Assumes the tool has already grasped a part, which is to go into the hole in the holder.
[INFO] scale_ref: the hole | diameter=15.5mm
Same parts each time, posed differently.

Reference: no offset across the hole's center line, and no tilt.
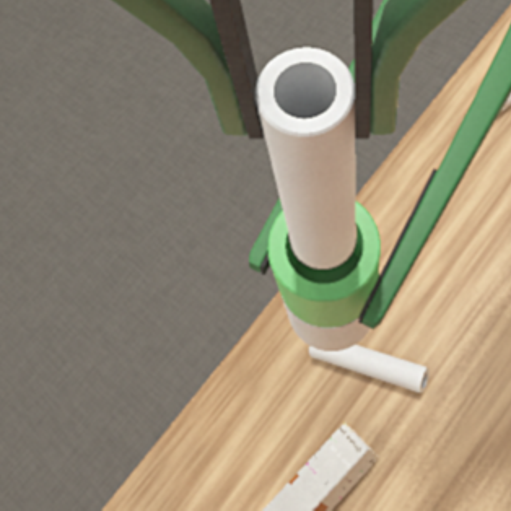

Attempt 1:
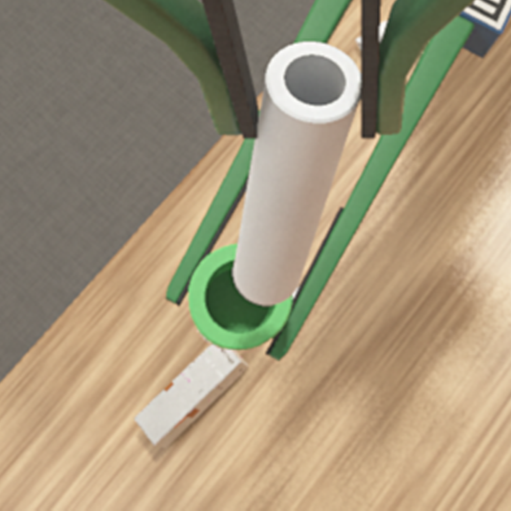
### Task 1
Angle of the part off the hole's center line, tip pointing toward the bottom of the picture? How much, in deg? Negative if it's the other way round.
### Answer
18

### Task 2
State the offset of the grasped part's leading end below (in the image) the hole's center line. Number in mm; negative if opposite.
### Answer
-3

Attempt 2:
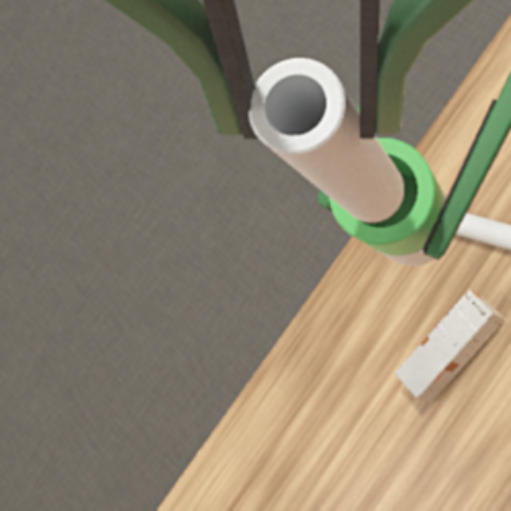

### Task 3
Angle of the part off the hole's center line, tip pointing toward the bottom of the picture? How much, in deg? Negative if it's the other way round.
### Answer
0

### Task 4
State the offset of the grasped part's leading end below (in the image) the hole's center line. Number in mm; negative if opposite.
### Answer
2
